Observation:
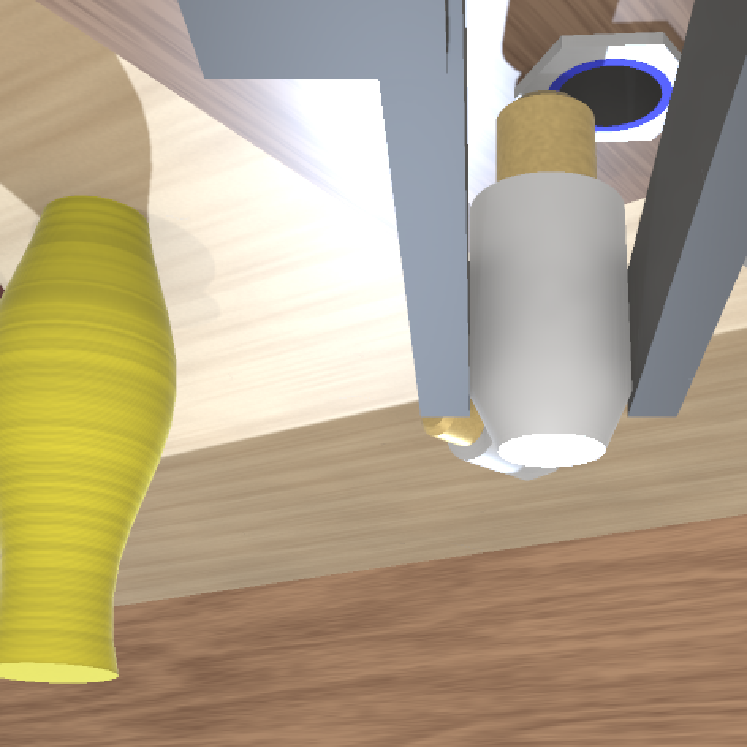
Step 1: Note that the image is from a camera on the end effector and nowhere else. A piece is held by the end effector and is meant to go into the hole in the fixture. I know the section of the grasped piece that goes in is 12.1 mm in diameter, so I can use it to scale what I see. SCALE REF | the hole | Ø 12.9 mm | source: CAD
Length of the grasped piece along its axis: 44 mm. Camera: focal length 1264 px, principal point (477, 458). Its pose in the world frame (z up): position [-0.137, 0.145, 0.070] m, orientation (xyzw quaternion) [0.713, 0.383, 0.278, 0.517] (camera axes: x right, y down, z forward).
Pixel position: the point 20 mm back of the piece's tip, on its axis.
(547, 257)
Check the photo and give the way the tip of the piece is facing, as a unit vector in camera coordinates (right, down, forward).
[0.00, -0.95, 0.31]
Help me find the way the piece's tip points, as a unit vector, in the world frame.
[0.00, 0.00, -1.00]
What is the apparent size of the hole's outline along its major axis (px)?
105
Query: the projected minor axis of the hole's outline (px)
60
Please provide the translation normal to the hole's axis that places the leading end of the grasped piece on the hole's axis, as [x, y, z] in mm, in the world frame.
[4.6, 6.4, 0.0]
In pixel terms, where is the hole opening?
(609, 96)
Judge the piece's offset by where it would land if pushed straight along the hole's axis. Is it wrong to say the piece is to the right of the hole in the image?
Yes
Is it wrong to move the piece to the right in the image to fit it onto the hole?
No
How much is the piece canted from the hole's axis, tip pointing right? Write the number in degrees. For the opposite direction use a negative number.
0
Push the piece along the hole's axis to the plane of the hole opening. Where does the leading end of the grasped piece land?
(544, 95)
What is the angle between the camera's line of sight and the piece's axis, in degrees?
56
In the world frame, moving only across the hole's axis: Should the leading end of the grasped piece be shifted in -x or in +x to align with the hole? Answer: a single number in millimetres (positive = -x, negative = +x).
-4.6
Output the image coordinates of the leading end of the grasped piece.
(545, 110)
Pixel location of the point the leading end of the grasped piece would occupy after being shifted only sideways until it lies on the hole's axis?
(609, 111)
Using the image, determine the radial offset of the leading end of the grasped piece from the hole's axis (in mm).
7.9
